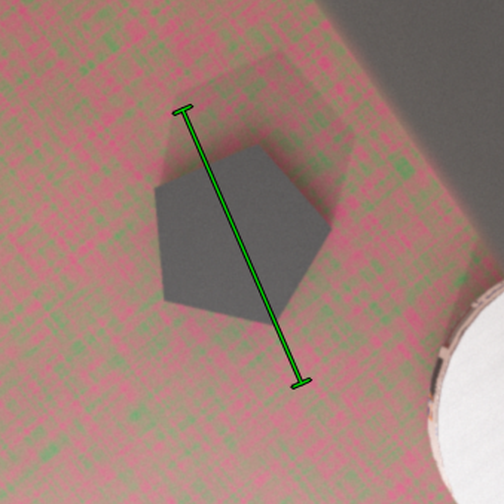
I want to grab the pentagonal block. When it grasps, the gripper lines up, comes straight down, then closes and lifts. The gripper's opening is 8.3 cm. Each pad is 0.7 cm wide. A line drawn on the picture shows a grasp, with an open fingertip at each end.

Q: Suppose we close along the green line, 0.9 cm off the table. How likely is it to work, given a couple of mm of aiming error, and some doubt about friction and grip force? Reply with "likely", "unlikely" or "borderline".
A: likely
